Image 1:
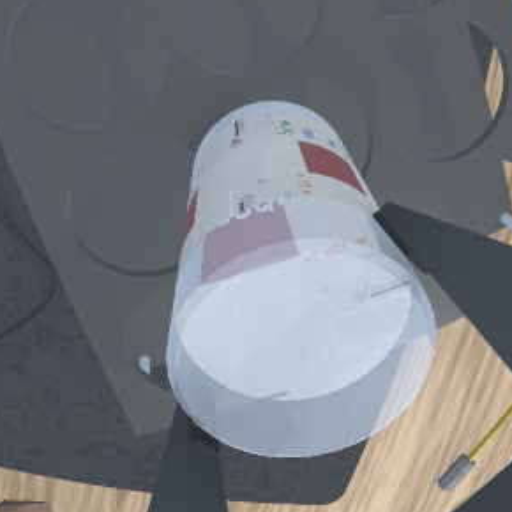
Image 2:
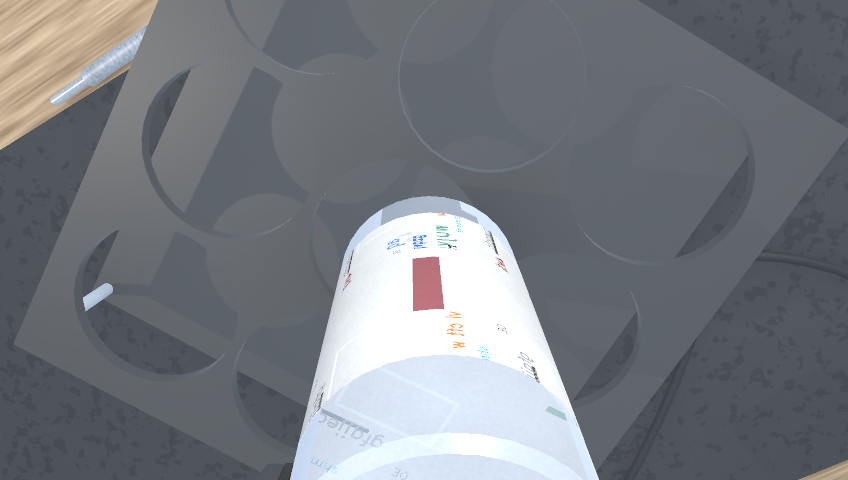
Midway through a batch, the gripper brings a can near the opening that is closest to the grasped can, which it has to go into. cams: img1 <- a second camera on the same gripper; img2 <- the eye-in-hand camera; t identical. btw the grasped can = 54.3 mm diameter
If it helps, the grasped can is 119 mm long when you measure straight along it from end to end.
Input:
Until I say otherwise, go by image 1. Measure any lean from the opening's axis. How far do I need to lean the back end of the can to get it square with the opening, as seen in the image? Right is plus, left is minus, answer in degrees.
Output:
6°
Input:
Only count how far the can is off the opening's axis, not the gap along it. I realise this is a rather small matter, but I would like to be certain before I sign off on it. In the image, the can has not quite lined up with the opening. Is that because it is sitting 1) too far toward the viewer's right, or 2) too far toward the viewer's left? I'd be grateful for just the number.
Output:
2
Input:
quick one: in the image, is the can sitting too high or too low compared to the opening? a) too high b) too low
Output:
b
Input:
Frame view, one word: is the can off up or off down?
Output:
down
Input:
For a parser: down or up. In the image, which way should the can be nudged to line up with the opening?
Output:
up
